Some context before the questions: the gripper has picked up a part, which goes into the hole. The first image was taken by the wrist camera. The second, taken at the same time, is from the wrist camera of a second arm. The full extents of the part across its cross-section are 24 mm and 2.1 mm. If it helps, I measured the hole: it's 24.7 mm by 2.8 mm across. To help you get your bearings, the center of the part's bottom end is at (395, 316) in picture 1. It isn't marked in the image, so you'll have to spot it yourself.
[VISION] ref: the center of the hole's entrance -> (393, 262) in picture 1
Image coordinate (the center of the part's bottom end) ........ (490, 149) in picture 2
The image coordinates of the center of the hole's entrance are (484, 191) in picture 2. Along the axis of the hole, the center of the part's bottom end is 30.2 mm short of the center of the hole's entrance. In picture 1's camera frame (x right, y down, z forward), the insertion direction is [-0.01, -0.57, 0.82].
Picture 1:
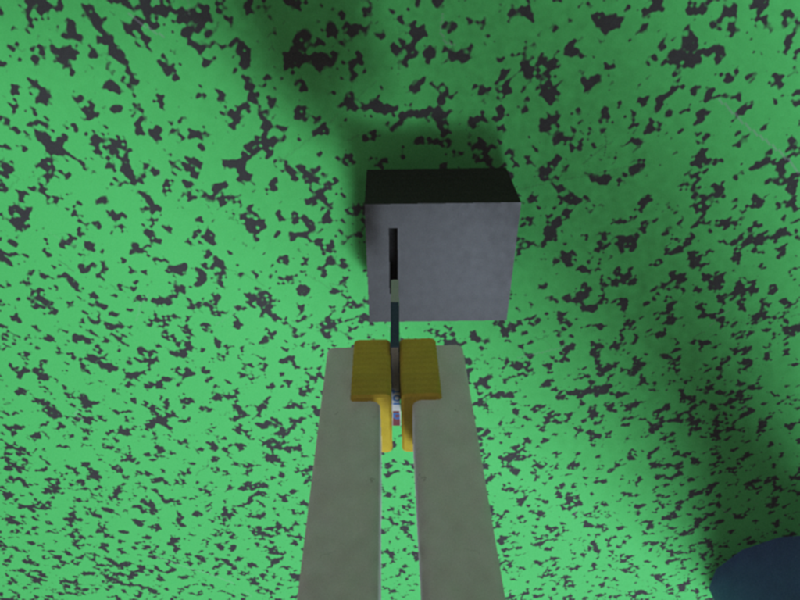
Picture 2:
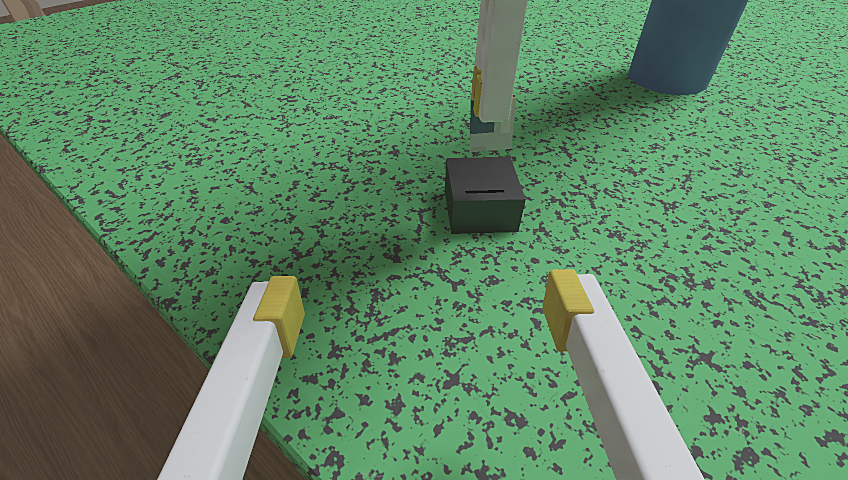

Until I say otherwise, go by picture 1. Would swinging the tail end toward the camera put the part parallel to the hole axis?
No

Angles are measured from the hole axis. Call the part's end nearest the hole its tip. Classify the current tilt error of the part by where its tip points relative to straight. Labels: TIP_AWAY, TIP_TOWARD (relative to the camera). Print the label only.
TIP_AWAY

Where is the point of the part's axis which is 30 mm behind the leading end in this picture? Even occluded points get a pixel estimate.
(395, 383)

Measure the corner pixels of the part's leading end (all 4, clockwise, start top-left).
(391, 279), (398, 279), (399, 351), (392, 351)

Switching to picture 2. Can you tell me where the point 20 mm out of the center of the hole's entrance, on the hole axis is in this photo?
(488, 164)

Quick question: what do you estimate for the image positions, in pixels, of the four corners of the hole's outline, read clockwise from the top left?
(465, 190), (503, 189), (504, 192), (465, 193)

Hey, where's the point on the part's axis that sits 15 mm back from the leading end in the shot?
(491, 126)

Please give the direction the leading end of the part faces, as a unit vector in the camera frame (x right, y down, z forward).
[0.06, 0.70, 0.71]

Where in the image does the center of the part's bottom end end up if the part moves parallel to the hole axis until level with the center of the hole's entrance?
(484, 191)

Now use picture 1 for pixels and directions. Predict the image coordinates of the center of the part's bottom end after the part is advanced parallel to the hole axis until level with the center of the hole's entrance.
(394, 261)
